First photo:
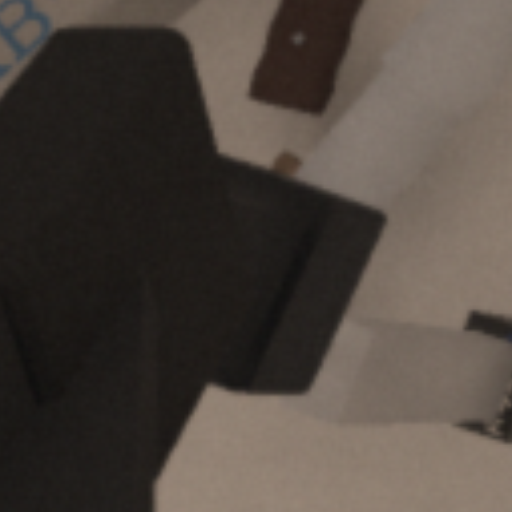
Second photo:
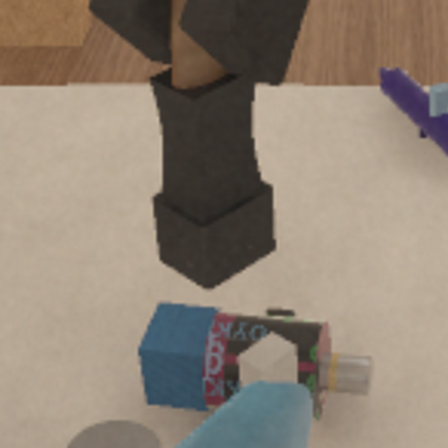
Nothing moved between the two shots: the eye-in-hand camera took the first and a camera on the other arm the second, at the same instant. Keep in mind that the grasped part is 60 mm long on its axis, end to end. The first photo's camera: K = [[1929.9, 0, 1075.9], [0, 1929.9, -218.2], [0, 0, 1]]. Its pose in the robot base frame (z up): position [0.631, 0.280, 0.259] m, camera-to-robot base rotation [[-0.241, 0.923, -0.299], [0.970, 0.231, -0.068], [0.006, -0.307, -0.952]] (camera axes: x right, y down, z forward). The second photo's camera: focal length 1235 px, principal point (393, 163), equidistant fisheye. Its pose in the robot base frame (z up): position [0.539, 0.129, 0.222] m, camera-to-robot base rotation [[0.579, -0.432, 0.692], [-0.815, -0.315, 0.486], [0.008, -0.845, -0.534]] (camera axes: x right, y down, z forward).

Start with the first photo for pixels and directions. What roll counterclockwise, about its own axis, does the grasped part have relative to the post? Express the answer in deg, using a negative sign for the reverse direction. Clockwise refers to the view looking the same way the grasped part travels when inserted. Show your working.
Across its leading end, its midline runs from (238, 371) to (323, 188)
Matched to the post, that would run from (240, 372) to (320, 187)
So it's rolled about 2° clockwise
Final answer: -2

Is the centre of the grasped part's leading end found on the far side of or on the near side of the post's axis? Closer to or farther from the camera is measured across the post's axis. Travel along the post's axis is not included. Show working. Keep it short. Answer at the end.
The first photo: leading end at (281, 278), post at (326, 368)
The second photo: leading end at (217, 255), post at (267, 351)
Let g be the gap along the axis, d the offset away from the first photo's camera, and s the offset downward in the first photo
s ≈ -5.9 mm
In the first photo it looks 3.8 mm out along the axis: 0.34 g + 0.94 d + 0.05 s = 3.8
In the second photo it looks 13.4 mm out along the axis: 0.76 g - 0.37 d + 0.54 s = 13.4
Solving: g = 20.4 mm, d = -3.0 mm
Final answer: Near side

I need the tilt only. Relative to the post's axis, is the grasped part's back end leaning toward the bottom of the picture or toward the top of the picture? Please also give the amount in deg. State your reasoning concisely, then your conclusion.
Leading end at (281, 278)
10 mm back along its center line: (219, 268)
If it were straight, that would be at (220, 268)
The difference has a component of 0.3 px toward the top of the picture
At about 16.45 px/mm, that's 0.3 / 16.45 = 0.0 mm
Its back end leans asin(0.0 / 10) = 0° that way
Final answer: 0°

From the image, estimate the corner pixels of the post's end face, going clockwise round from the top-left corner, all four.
(316, 311), (375, 331), (336, 425), (276, 405)

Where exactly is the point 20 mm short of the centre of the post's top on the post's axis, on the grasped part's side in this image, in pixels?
(219, 362)

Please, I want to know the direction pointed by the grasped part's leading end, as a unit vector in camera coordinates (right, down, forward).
[0.00, 0.31, 0.95]

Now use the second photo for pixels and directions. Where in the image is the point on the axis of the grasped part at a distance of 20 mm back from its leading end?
(207, 130)

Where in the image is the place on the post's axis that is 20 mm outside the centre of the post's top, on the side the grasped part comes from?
(259, 242)

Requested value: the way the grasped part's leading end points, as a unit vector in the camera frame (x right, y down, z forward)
[-0.01, 0.84, 0.54]

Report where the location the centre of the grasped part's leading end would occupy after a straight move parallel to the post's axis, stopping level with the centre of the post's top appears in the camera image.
(228, 367)

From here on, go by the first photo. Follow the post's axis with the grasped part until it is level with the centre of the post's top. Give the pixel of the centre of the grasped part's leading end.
(381, 294)
